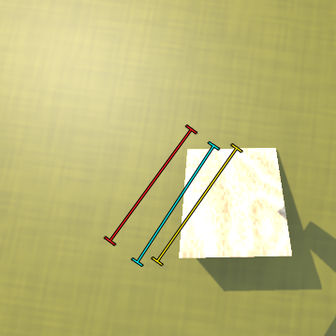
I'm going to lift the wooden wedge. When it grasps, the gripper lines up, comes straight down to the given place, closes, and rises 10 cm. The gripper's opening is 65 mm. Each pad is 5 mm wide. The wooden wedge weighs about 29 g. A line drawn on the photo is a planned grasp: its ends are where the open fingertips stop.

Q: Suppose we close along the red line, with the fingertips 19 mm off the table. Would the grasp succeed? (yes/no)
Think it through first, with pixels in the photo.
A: Open fingertips: [109, 241] and [191, 129]
Way in: clear.
Between the pads: nothing. They close 13 mm to the side of it.
Answer: no
